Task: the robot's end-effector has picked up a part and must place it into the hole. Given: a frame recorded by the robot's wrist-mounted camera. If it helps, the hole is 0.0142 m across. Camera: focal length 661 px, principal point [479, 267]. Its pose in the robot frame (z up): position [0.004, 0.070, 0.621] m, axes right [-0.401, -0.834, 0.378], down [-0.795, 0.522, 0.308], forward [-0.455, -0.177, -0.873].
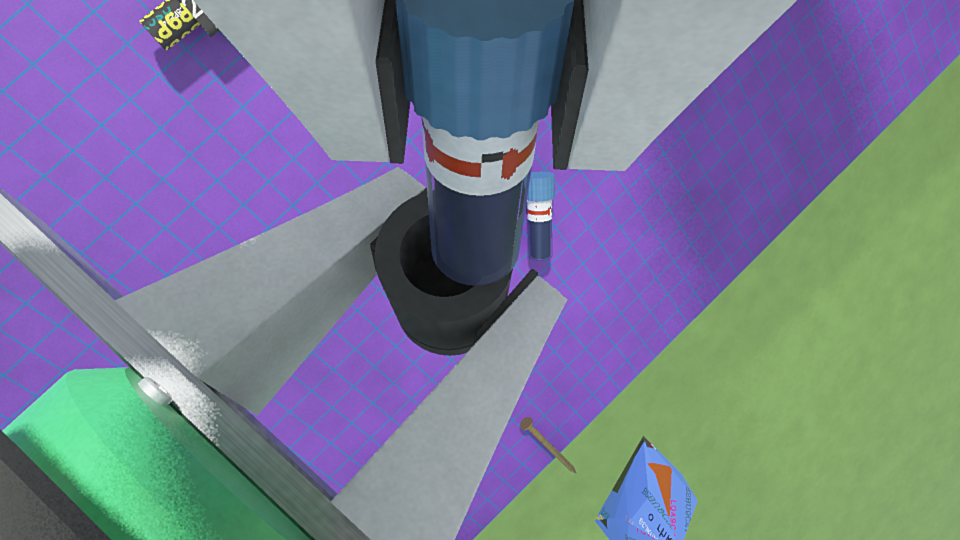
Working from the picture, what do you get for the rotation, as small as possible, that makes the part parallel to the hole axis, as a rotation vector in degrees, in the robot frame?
[-6, -10, 5]
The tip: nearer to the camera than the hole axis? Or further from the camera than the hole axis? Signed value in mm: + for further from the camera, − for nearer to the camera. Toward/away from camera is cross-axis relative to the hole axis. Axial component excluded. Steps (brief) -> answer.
Tip at [475, 250], hole at [444, 253]
Gap along the axis ≈ 1.9 mm
Pushed straight in, it lands at [475, 254]
Its miss has a component of 2.2 px nearer to the camera
Scale that way ≈ 6.0 px/mm
Offset = 2.2 / 6.0 = 0.4 mm
Final answer: -0.4
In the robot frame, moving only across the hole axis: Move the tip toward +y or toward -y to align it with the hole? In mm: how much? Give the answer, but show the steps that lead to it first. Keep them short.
Move to the right ≈ -4.8 mm, along [-0.37, -0.86, 0.34]
Move further from the camera ≈ 0.4 mm, along [0.64, -0.50, -0.58]
y: -4.8 × -0.86 + 0.4 × -0.5 = 3.9 mm
Final answer: +y, 3.9 mm
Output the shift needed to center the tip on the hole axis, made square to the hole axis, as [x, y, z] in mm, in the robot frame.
[2.0, 4.0, -1.8]
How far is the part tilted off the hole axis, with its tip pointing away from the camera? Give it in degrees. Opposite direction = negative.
-13
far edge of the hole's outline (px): [442, 211]
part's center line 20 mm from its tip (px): [478, 168]
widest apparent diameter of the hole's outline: 90 px
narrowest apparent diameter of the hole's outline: 85 px
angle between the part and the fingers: 0 degrees
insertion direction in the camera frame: [-0.01, 0.30, 0.95]
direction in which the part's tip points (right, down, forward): [-0.02, 0.50, 0.86]
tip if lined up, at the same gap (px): [444, 249]
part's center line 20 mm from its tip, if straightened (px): [476, 198]
